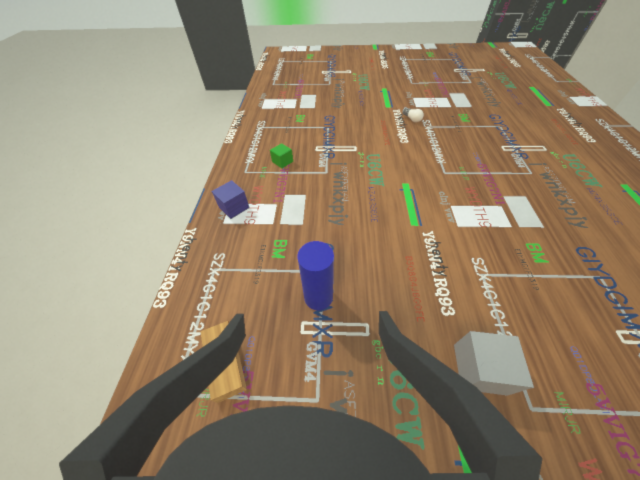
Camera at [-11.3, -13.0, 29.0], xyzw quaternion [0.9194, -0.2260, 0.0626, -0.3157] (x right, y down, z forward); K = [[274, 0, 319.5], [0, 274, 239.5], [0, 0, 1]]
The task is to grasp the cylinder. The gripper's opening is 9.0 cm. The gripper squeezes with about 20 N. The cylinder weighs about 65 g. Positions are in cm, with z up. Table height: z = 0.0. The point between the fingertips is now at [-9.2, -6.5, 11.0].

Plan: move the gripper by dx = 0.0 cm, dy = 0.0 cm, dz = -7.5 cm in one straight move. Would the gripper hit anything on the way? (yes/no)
no
